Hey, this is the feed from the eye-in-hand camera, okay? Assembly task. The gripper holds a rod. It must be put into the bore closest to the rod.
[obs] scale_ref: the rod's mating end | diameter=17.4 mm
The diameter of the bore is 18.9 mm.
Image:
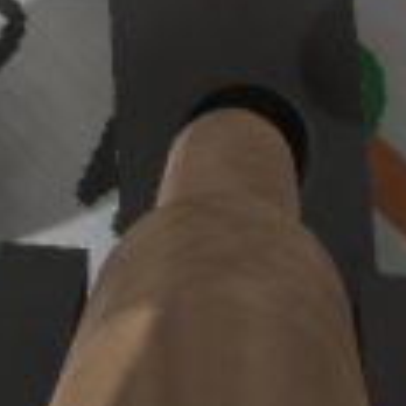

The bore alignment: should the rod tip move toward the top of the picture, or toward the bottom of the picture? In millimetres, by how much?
0 mm
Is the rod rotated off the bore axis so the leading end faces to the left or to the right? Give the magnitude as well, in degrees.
0°
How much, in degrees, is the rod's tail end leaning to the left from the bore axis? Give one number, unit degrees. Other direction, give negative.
0
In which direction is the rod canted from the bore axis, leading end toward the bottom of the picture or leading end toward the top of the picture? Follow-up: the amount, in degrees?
0°
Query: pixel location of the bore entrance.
(245, 153)
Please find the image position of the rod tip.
(230, 177)
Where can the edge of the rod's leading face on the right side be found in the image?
(295, 177)
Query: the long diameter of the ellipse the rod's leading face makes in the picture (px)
138 px
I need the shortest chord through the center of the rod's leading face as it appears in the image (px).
128 px
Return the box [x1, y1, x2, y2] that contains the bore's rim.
[180, 84, 311, 223]
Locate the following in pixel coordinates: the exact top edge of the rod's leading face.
(230, 109)
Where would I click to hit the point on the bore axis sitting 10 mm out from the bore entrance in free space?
(245, 173)
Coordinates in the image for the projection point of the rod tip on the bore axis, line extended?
(244, 178)
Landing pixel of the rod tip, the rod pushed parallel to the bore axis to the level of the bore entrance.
(232, 152)
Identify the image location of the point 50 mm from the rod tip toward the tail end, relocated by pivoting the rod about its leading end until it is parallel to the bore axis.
(219, 335)
